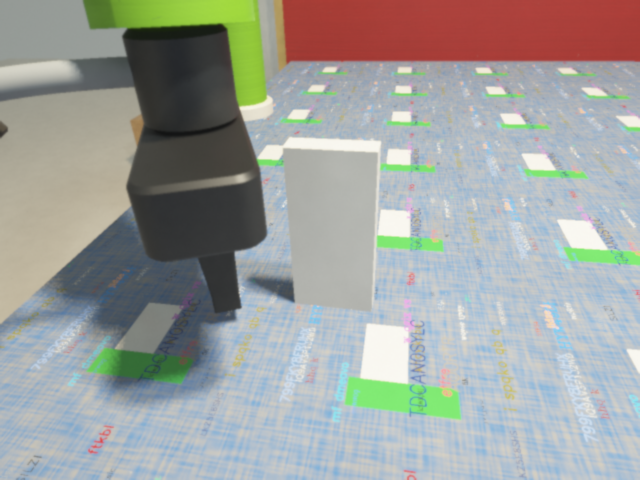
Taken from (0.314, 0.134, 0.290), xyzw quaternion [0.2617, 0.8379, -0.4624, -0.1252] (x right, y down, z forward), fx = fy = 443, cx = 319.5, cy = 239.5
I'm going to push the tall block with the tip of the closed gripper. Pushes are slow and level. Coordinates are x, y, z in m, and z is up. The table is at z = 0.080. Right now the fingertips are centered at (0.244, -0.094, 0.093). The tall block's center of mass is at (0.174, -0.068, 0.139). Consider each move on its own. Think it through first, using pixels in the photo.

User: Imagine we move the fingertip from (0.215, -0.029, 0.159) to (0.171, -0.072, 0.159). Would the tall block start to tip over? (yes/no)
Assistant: Center of mass: (333, 230)
Path: (312, 254) to (333, 200)
The push is 0.079 m up, and the edge of the base is 0.008 m past the center of mass.
Tipping takes table friction over about 0.1, and most tables have more.
Answer: yes

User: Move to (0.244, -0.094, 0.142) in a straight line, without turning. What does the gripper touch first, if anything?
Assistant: Path of the gripper's tip: (227, 305) to (216, 245)
Height above the table: 0.013 m to 0.062 m
Nothing is in the way.
Answer: Nothing
